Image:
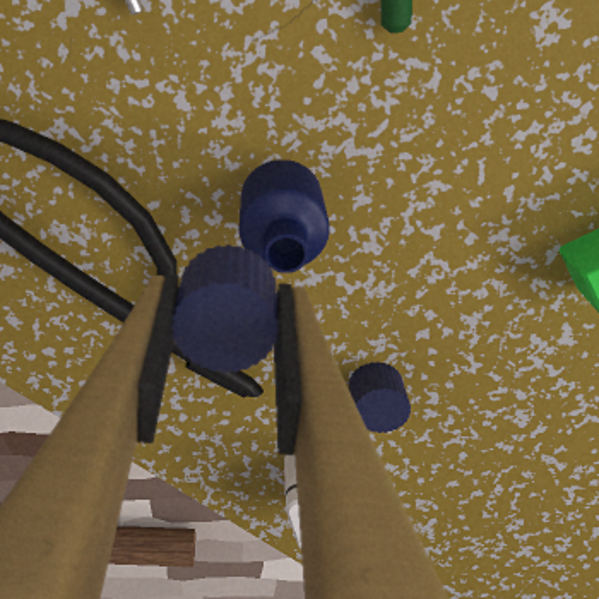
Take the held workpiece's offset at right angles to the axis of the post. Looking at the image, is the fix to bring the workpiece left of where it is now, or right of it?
The fix is to bring it right.

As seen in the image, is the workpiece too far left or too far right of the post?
Too far left

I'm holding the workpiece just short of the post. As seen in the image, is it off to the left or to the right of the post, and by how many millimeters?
To the left, 11.9 mm

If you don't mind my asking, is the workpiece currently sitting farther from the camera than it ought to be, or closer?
closer

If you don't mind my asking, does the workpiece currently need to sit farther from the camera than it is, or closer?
farther

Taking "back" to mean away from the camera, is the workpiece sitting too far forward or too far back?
too far forward
